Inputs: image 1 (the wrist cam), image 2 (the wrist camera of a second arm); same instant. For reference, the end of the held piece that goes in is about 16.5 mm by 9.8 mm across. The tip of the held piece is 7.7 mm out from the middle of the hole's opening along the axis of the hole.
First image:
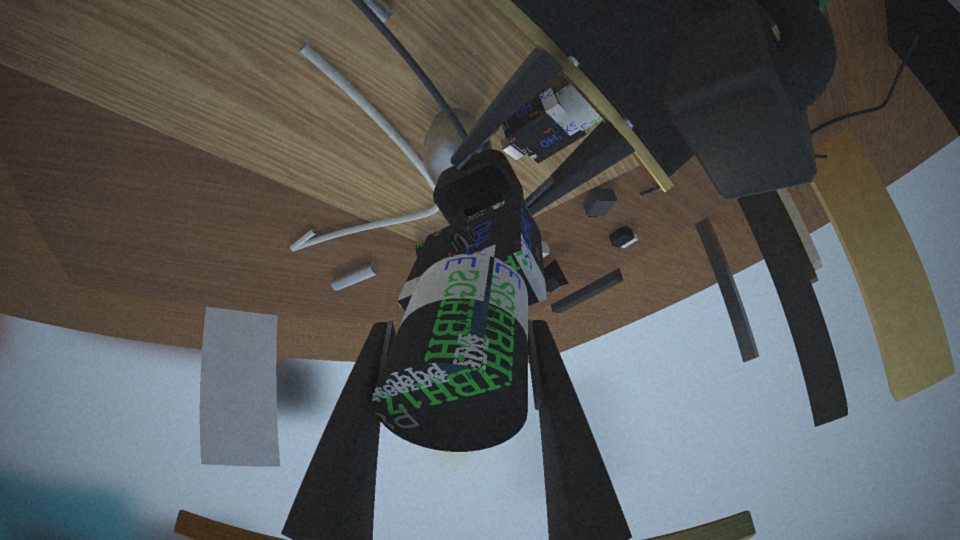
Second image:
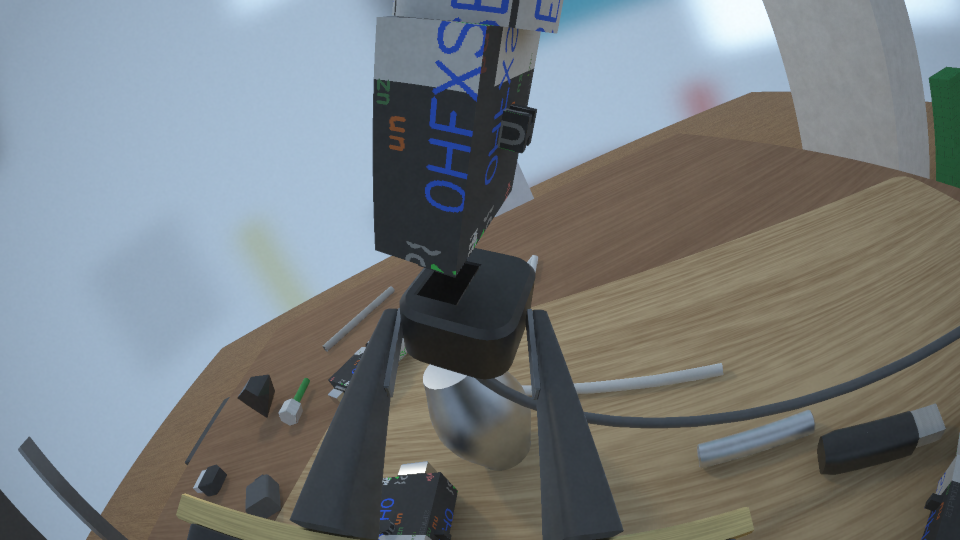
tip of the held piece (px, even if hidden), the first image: (485, 221)
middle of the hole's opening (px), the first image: (486, 212)
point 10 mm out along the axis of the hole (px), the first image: (485, 224)
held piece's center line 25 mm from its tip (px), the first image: (479, 250)
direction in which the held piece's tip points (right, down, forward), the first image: [0.09, -0.52, 0.85]
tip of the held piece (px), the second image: (449, 254)
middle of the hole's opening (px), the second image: (449, 278)
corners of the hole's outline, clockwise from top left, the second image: (443, 256), (479, 264), (455, 303), (416, 293)
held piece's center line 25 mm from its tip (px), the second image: (459, 160)
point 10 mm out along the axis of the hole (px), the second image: (448, 246)
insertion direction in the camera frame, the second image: [-0.03, 0.81, 0.59]
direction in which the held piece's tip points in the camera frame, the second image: [-0.13, 0.77, 0.62]
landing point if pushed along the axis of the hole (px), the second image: (449, 278)
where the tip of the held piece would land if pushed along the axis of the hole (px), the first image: (486, 212)

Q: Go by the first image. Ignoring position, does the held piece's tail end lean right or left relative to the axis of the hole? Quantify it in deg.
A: 2° left

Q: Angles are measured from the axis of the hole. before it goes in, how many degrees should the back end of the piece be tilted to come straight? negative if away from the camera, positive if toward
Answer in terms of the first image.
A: -5°

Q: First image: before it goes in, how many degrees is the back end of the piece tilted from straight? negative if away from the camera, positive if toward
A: +5°

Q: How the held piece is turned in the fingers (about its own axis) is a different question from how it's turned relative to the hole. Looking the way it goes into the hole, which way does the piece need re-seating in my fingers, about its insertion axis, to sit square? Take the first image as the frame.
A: Clockwise
